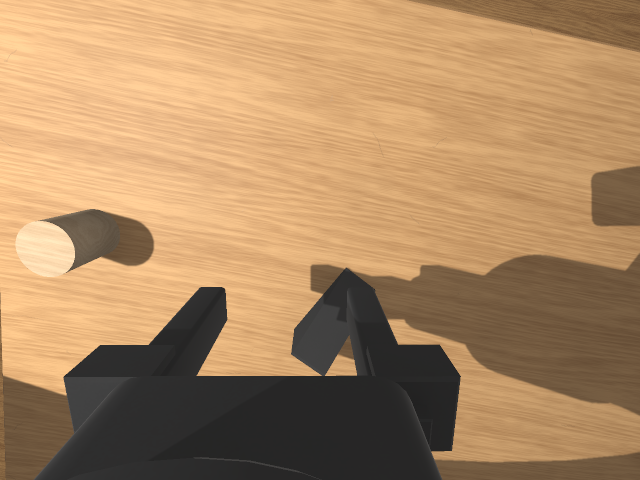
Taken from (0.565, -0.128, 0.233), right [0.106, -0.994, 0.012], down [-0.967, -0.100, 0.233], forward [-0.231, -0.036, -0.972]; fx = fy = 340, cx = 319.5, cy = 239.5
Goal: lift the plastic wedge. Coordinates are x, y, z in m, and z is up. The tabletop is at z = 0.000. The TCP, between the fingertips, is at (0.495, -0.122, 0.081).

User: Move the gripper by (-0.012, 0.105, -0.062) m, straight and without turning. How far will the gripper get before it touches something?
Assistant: About 0.099 m

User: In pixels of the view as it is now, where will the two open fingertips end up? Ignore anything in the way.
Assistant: (88, 267) and (177, 268)

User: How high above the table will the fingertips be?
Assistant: 0.019 m

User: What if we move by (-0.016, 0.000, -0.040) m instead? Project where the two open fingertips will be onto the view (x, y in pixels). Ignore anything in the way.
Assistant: (241, 301) and (337, 301)

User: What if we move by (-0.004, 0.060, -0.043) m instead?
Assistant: (144, 271) and (241, 271)
